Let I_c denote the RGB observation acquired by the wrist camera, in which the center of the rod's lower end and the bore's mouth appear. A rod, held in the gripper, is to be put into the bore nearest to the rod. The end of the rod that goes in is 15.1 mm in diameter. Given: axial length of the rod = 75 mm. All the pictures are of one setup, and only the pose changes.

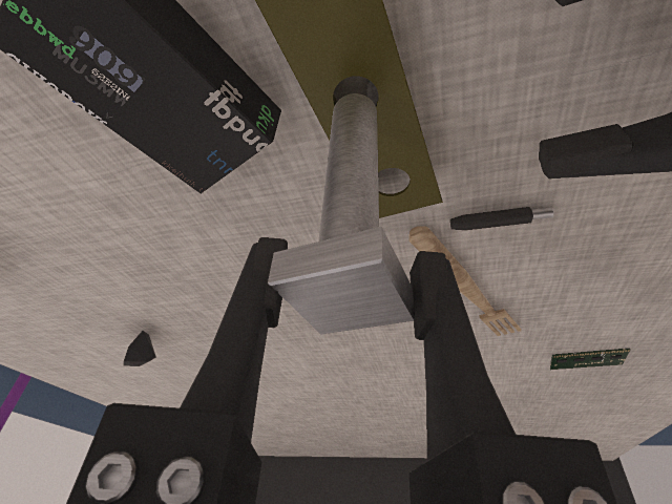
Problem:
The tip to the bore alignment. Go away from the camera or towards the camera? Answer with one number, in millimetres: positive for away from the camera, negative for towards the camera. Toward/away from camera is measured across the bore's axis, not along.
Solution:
0.0

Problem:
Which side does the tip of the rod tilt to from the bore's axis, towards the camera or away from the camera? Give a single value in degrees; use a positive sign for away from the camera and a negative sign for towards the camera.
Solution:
0

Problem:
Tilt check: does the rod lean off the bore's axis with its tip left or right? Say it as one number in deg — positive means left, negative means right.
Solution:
0
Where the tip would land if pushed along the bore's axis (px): [355, 98]

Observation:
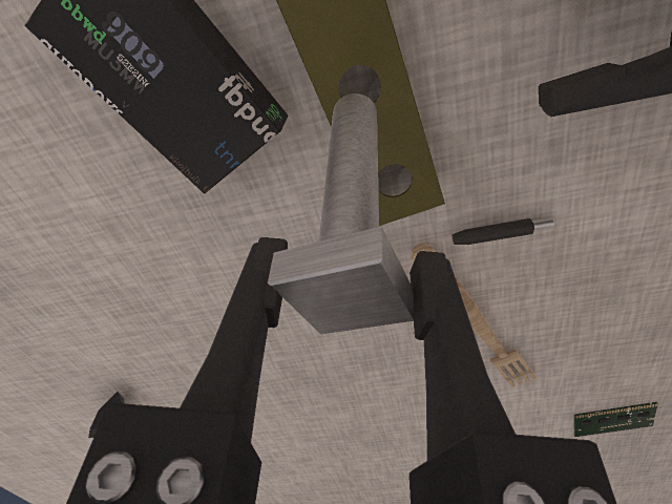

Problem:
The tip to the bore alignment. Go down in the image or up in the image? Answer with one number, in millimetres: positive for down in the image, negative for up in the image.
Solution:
-3.3

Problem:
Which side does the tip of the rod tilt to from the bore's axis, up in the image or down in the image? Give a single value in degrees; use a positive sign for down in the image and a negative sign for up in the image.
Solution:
-16

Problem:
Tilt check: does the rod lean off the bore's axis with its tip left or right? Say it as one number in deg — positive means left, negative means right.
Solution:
-1
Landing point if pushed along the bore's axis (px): [354, 97]

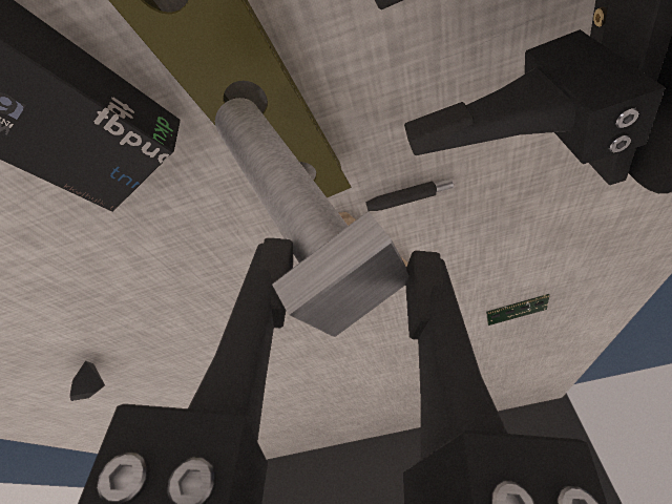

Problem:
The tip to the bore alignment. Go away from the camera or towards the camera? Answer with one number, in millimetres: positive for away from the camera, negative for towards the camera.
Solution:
7.3

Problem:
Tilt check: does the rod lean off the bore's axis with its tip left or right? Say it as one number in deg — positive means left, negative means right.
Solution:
22
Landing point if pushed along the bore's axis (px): [239, 82]

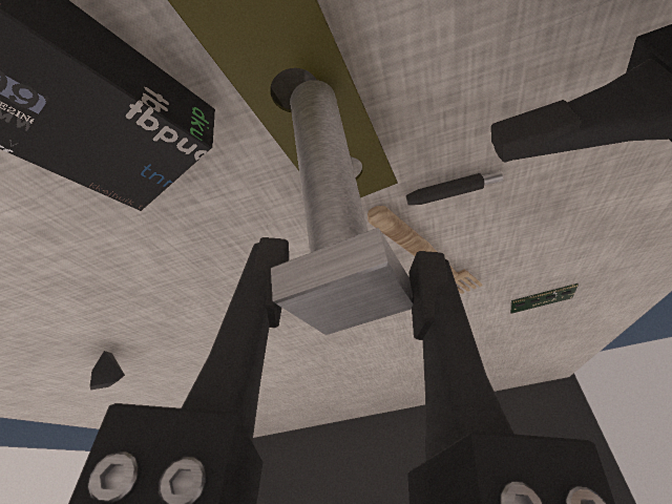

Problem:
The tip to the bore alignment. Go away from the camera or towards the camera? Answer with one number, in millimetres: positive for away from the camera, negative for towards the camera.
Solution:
-1.5

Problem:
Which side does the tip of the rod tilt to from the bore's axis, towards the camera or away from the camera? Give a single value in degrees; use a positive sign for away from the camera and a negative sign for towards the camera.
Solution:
0

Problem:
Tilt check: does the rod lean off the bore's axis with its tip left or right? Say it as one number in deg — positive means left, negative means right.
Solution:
1
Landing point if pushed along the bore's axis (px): [311, 93]

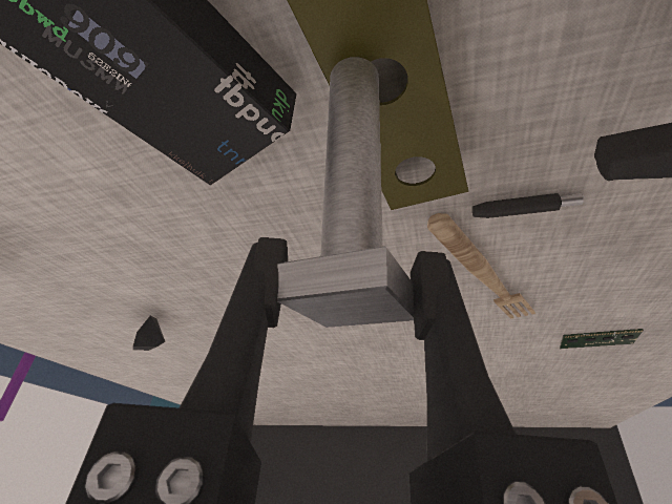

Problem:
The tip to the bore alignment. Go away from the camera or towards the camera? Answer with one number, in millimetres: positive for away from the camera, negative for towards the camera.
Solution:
4.1

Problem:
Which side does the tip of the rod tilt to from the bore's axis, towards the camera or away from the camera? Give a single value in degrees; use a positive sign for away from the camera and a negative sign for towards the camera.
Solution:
-8

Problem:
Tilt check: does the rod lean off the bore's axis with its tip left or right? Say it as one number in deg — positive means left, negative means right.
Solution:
0
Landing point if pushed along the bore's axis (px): [354, 72]
